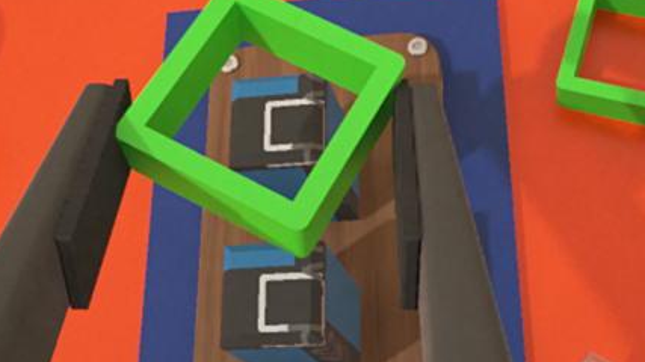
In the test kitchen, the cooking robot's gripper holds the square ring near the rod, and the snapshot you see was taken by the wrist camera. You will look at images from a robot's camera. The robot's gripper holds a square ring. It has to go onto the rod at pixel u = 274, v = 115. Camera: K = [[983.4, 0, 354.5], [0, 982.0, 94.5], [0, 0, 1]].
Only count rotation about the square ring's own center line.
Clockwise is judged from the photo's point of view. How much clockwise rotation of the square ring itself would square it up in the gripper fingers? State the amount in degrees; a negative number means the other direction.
-29
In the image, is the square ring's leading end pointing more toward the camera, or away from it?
Away
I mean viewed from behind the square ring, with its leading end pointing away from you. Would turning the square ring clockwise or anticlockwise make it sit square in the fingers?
Anticlockwise
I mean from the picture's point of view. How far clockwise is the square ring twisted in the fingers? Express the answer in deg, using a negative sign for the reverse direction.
29
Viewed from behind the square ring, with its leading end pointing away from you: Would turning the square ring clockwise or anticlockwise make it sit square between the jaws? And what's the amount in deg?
Anticlockwise, 29°
